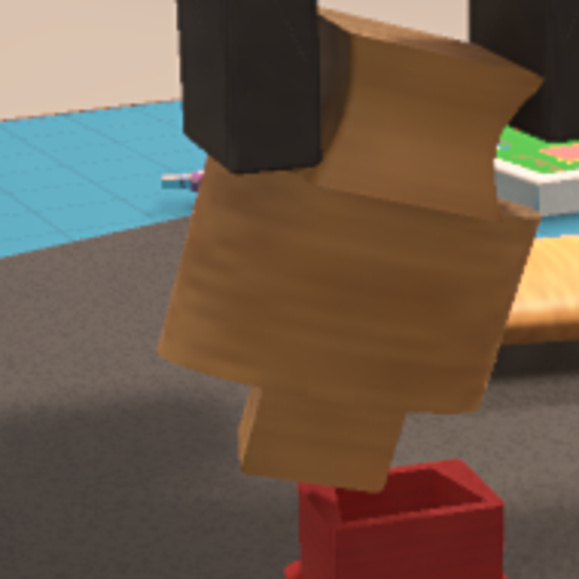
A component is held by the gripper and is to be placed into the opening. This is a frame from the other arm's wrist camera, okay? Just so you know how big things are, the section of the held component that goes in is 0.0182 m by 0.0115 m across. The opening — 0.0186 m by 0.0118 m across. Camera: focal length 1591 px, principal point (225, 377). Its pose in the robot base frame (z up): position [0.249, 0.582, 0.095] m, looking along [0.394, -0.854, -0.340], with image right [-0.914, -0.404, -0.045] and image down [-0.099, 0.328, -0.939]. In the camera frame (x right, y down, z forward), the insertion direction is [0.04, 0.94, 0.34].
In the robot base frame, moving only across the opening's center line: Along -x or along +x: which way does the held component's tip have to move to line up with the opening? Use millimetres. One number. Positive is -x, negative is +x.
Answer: 10.8
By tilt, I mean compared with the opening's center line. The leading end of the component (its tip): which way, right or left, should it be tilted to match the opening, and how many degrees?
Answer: Right, 16.9°
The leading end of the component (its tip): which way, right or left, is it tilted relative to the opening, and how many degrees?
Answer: Left, 16.9°
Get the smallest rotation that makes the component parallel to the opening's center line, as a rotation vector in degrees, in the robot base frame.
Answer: [-8, 15, 0]
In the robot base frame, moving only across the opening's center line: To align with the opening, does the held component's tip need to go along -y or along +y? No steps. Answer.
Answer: -y
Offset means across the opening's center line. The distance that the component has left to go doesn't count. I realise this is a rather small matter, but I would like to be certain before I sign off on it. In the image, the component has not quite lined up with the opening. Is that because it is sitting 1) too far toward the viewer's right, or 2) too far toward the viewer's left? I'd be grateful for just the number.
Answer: 2
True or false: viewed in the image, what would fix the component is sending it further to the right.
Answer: True
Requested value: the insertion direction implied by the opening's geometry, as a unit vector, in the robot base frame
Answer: [0.00, 0.00, -1.00]
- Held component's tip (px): (297, 463)
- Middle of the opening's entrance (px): (398, 492)
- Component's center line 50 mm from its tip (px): (416, 59)
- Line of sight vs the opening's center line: 65.8°
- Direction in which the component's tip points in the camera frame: [-0.25, 0.91, 0.32]
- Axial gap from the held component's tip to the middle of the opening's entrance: 4.9 mm
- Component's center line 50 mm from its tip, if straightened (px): (284, 46)
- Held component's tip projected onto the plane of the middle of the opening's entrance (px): (299, 500)
